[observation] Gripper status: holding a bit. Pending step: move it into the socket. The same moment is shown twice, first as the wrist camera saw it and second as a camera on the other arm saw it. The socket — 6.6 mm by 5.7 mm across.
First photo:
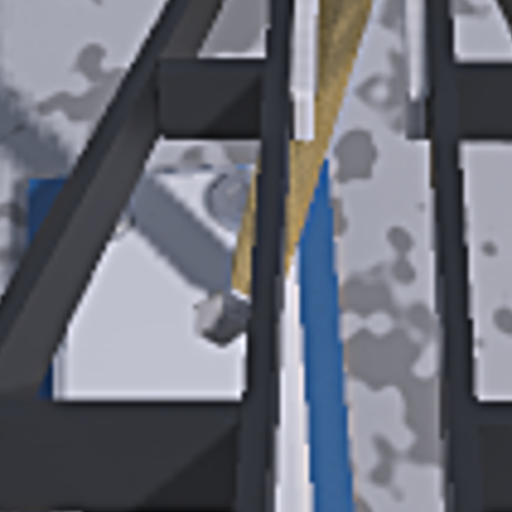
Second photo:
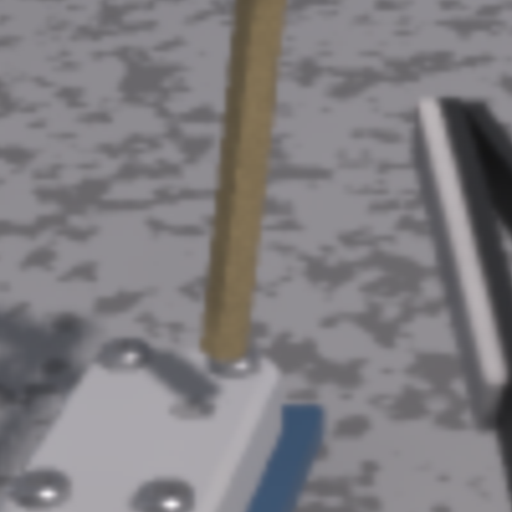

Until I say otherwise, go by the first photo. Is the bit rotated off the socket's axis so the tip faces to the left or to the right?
Left
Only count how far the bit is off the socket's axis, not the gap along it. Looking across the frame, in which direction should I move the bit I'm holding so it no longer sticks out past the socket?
To the left.
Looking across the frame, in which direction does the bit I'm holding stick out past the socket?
To the right.
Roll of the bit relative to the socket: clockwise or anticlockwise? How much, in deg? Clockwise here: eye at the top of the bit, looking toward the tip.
Clockwise, 4°
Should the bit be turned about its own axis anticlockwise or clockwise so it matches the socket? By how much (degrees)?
Anticlockwise, 4°
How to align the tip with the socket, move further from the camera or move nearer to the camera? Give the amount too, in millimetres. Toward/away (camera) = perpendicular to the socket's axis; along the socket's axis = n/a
Nearer, 0.7 mm
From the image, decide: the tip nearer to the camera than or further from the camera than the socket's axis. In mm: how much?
Further, 0.7 mm
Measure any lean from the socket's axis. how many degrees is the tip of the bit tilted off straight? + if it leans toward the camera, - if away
-3°
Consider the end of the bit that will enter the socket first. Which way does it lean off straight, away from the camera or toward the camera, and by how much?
Away from the camera, 3°
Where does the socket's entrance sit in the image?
(221, 317)
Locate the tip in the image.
(257, 275)
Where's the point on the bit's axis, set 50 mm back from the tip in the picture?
(322, 42)
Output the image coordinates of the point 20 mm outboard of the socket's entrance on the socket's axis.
(210, 236)
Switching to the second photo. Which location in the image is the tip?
(223, 351)
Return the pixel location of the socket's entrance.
(192, 409)
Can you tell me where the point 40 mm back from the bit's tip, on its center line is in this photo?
(255, 56)
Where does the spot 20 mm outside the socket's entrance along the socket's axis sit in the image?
(185, 264)
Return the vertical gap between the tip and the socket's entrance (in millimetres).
7.9 mm
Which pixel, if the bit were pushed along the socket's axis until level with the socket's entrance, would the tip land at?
(225, 407)
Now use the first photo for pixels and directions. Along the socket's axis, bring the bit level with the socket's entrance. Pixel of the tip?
(260, 306)
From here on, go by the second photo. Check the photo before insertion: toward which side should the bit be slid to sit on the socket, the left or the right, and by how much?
The left, 4.2 mm
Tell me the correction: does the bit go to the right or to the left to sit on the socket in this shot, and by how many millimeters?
To the left, 4.2 millimeters
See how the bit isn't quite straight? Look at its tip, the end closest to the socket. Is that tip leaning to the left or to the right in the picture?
Left
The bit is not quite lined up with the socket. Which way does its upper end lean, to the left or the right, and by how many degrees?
To the right, 8°
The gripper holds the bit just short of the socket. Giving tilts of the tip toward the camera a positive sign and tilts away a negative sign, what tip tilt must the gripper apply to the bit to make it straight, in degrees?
+4°
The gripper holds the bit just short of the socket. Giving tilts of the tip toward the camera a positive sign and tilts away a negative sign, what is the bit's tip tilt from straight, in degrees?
-4°
